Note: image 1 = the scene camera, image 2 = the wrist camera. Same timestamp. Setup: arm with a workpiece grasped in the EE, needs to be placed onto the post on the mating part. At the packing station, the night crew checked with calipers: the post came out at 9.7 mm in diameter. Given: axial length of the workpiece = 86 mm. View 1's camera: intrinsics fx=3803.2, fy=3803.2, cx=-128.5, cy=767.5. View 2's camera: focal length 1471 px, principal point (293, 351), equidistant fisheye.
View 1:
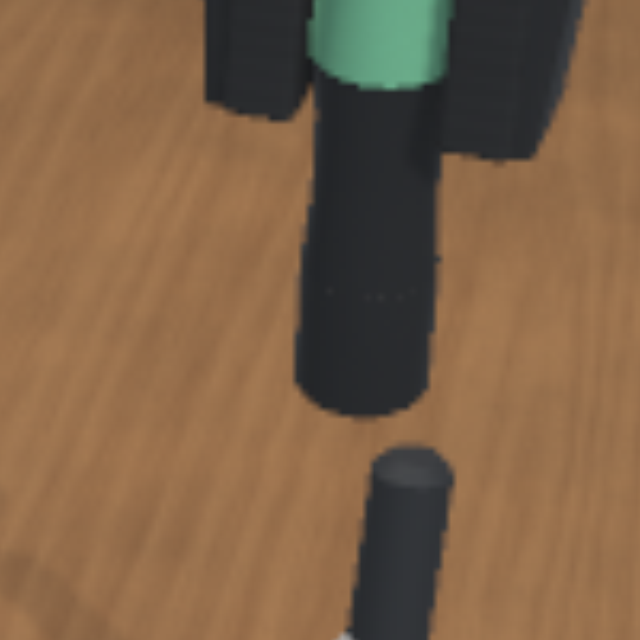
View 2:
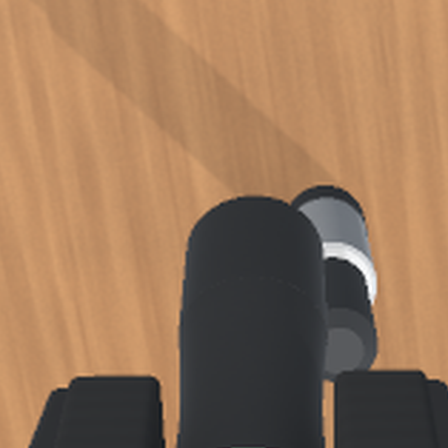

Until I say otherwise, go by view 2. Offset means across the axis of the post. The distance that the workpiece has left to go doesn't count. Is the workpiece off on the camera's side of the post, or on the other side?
the camera's side
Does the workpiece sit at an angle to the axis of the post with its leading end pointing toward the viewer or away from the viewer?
Toward
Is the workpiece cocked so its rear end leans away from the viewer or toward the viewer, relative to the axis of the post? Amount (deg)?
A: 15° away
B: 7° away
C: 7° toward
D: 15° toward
A
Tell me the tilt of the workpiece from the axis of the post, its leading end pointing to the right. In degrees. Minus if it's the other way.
1
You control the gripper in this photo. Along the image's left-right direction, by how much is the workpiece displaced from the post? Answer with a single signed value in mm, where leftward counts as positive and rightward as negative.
+9.6 mm
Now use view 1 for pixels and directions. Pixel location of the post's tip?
(415, 454)
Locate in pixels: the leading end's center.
(361, 377)
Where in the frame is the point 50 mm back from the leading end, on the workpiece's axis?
(387, 16)
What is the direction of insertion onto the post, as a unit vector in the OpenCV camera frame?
[-0.06, 0.87, 0.50]
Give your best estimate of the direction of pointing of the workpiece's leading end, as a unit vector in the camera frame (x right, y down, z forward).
[0.03, 0.72, 0.69]
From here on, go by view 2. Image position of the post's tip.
(339, 351)
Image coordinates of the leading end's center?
(254, 254)
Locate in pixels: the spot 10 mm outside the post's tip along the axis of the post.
(342, 381)
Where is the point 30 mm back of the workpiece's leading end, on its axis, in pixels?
(251, 411)
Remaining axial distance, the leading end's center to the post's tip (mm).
2.4 mm
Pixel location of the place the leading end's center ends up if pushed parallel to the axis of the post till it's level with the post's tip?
(255, 248)
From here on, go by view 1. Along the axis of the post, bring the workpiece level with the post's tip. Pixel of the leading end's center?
(358, 396)
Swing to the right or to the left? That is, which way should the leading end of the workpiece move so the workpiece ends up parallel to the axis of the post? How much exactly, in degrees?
Left, 3°
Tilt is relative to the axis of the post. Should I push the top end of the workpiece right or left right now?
Right
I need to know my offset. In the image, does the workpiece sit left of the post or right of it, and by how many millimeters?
Left of it, 7.5 mm
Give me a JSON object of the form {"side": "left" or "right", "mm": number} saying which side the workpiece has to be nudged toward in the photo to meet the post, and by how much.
{"side": "right", "mm": 7.5}
